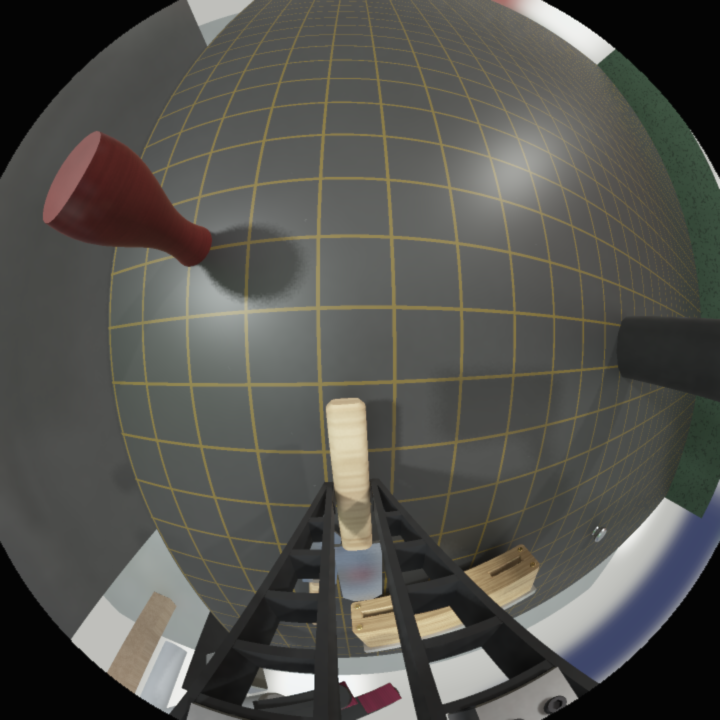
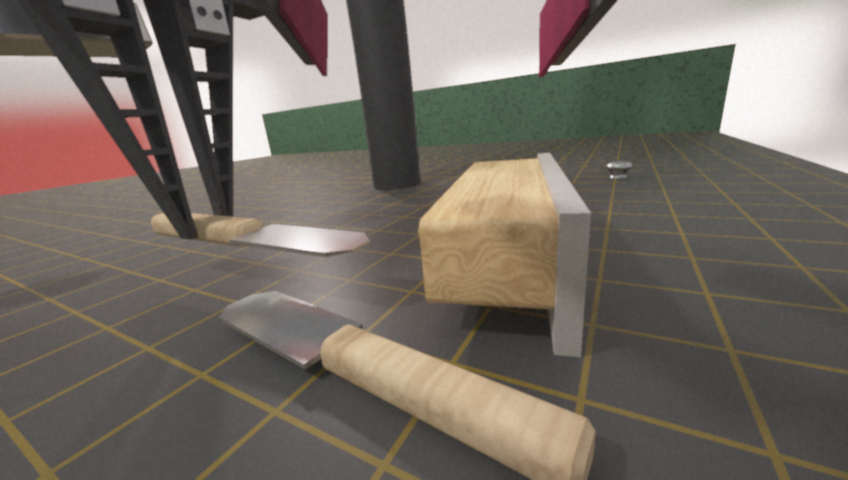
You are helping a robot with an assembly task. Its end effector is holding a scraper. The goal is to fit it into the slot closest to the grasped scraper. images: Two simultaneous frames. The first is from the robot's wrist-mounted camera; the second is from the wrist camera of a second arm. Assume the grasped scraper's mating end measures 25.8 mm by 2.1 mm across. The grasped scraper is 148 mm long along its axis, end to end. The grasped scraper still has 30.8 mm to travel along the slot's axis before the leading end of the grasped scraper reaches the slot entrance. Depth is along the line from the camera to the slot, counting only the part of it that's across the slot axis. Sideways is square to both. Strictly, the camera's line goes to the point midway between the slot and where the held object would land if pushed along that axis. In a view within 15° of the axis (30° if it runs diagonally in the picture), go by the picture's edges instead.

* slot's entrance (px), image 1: [380, 611]
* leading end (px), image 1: [363, 599]
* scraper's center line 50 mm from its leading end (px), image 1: [359, 561]
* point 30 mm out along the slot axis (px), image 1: [371, 595]
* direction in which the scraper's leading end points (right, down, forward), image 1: [0.05, 0.99, 0.12]
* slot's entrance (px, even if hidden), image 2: [437, 246]
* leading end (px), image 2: [361, 245]
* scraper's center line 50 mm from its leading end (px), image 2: [277, 236]
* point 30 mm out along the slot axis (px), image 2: [370, 246]
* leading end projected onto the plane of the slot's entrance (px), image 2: [433, 246]
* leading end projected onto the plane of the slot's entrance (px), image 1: [373, 615]
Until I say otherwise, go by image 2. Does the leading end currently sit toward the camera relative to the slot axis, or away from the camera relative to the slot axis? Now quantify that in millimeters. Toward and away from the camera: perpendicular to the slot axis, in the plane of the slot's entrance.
toward, 6.7 mm
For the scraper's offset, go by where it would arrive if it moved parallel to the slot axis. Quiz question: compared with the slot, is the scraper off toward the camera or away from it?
Toward it
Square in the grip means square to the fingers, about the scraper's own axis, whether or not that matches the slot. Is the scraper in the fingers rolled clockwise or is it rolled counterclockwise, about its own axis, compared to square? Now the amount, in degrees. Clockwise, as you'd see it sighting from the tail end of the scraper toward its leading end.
counterclockwise, 1°
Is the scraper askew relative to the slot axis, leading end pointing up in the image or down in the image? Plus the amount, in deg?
down, 5°
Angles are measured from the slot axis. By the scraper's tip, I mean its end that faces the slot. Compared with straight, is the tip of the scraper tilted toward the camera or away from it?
The tip is tilted 11° toward the camera.
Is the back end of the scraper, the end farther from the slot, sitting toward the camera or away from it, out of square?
Away from it
